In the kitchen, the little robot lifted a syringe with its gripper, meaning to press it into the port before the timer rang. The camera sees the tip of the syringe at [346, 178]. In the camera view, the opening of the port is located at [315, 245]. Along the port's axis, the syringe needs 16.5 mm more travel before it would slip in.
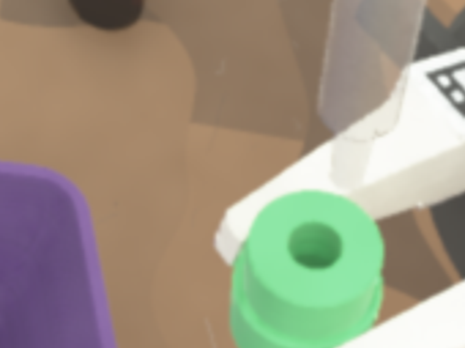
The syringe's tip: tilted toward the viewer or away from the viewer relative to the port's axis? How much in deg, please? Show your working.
If it were straight, the syringe would be seen about 34° from end-on
It's seen about 44° from end-on
Its rear end leans 44 - 34 = 10° away from the viewer, so its tip points toward the viewer
Answer: 10 degrees toward
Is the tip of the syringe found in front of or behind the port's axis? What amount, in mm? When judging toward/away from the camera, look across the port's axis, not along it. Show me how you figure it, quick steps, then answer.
Tip at [346, 178], port at [315, 245]
Gap along the axis ≈ 16.5 mm
Pushed straight in, it lands at [332, 240]
Its miss has a component of 8.3 px away from the viewer
Scale that way ≈ 5.86 px/mm
Offset = 8.3 / 5.86 = 1.4 mm
Answer: 1.4 mm behind
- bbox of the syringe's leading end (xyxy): [329, 166, 362, 190]
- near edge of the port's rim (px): [310, 269]
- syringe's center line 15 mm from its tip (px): [361, 97]
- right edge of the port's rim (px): [343, 251]
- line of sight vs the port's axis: 31 degrees
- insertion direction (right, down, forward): [-0.12, 0.50, 0.86]
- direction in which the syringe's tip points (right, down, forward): [-0.13, 0.63, 0.76]
